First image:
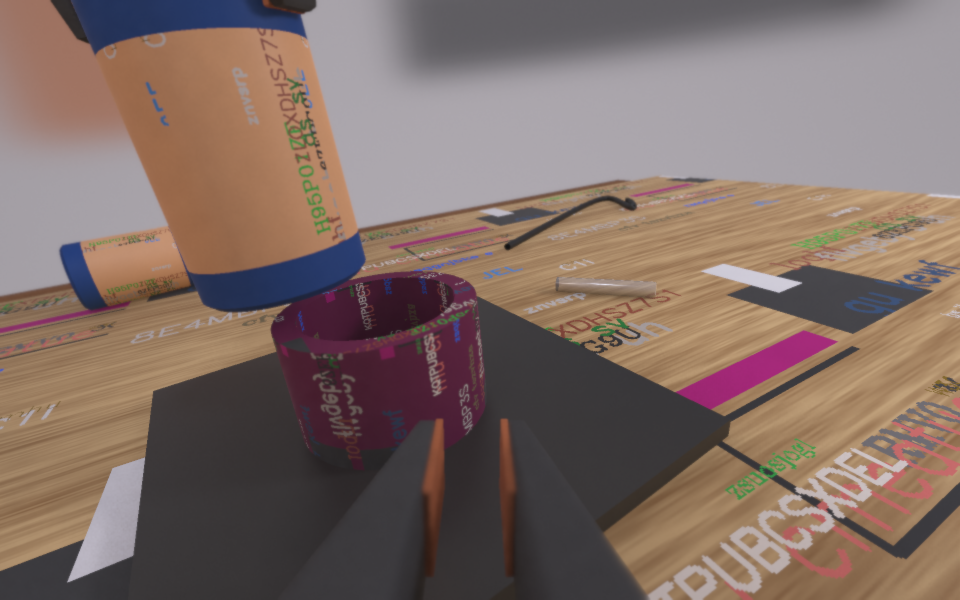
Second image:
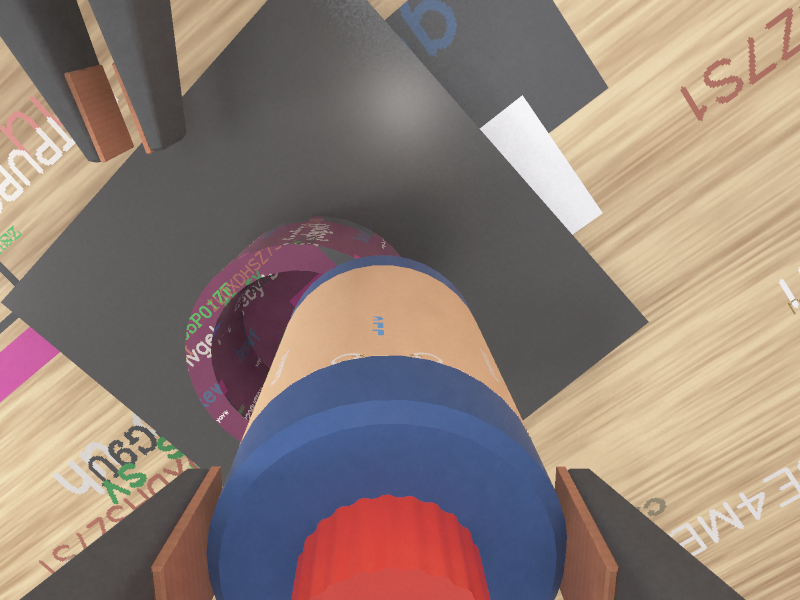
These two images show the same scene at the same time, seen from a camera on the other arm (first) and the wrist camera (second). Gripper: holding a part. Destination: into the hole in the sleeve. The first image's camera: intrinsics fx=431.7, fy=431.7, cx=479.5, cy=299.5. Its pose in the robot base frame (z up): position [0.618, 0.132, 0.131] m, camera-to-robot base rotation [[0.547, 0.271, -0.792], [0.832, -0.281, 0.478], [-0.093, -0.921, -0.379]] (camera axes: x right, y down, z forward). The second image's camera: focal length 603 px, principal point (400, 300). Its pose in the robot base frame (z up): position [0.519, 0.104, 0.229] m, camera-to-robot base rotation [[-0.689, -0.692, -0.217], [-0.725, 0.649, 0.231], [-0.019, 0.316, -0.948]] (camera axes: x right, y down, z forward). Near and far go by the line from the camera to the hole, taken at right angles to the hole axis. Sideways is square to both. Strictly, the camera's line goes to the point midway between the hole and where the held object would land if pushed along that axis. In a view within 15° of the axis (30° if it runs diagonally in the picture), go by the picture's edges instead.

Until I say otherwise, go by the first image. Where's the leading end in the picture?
(290, 282)

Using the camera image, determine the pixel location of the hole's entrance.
(377, 303)

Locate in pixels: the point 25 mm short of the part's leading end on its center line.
(261, 198)

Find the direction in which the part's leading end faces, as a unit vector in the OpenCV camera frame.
[0.15, 0.91, 0.38]

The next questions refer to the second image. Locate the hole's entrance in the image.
(303, 359)

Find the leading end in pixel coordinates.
(382, 344)

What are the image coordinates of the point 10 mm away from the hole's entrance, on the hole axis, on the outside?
(296, 375)

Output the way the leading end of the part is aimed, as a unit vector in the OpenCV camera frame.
[-0.04, -0.30, 0.95]

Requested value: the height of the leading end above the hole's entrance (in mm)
11.5

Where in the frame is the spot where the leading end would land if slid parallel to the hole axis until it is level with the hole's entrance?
(384, 328)

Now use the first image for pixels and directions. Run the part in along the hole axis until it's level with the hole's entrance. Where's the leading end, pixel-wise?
(300, 316)

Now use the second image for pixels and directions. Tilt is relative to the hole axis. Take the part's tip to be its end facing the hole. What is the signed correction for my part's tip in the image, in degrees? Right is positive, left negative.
3°

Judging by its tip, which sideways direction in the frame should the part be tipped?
Right

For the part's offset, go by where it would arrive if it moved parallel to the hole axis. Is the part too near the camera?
Yes

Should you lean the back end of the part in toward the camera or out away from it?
away

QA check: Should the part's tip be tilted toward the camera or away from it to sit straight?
The tip should be tilted 2° toward the camera.

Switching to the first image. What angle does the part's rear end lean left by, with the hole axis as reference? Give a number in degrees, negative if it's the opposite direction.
3

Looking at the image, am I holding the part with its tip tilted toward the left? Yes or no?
No
